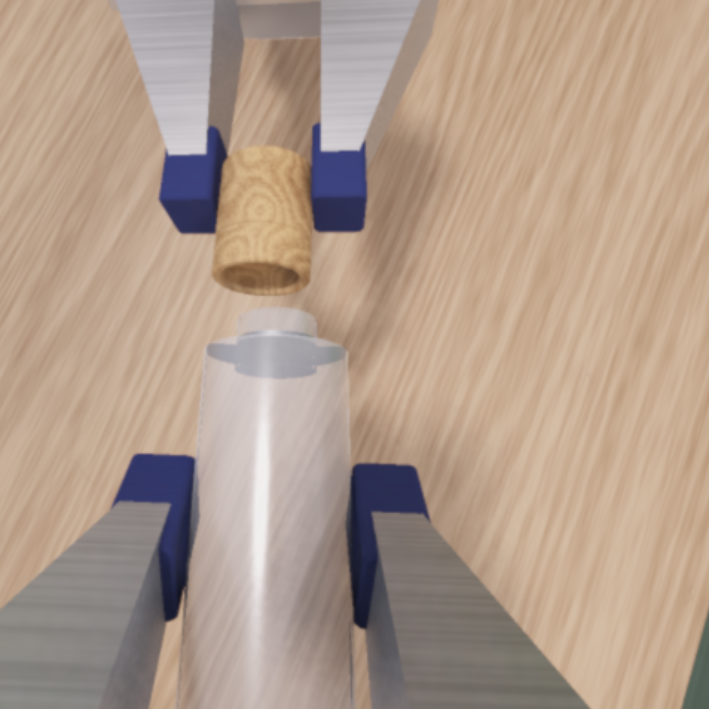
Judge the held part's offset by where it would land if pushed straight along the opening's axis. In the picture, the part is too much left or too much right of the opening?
Too much right
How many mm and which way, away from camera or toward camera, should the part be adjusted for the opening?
2.9 mm away from the camera.
